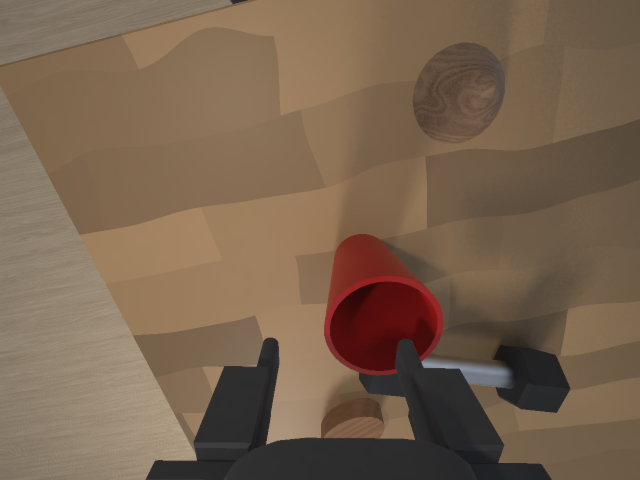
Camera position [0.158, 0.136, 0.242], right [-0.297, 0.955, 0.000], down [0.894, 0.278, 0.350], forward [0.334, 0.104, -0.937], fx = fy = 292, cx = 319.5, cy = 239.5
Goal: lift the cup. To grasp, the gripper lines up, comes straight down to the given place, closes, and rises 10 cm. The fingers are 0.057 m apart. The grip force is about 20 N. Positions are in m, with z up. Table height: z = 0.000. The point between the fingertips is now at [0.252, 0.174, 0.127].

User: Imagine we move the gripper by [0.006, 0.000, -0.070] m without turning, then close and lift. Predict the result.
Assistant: It's held firmly, and lifts cleanly.
